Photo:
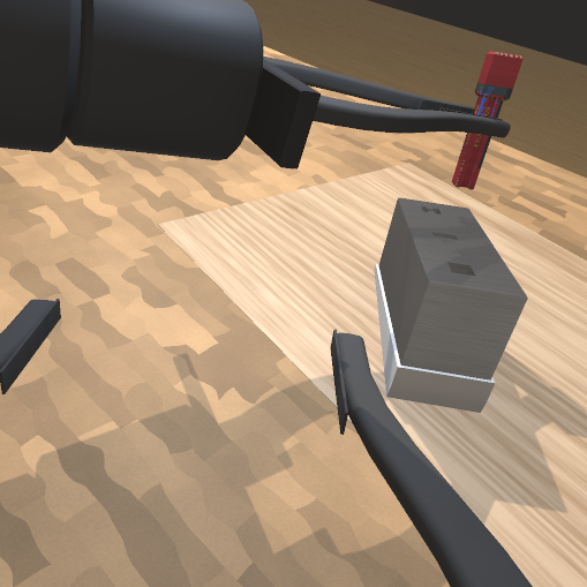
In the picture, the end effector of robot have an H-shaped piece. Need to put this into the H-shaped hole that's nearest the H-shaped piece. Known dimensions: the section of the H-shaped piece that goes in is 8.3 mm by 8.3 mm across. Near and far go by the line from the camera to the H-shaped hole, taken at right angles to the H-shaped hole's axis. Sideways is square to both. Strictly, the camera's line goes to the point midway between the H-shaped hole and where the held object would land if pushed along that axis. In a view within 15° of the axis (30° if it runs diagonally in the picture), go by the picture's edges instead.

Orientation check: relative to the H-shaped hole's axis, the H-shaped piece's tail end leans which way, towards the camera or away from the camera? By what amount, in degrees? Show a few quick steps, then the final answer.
If it were straight, the H-shaped piece would be seen about 75° from end-on
It's seen about 80° from end-on
Its tail end leans 80 - 75 = 5° away from the camera, so its leading end points towards the camera
So: away, 5°
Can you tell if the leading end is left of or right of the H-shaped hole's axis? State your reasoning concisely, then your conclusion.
Leading end at [462, 186], H-shaped hole at [431, 209]
Gap along the axis ≈ 12.9 mm
Pushed straight in, it lands at [453, 212]
Its miss has a component of 21.7 px right
Scale that way ≈ 2.24 px/mm
Offset = 21.7 / 2.24 = 9.7 mm
So: right
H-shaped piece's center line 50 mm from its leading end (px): [500, 68]
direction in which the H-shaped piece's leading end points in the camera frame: [-0.14, 0.88, 0.45]
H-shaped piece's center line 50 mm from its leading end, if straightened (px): [502, 69]
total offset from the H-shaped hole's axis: 10.1 mm
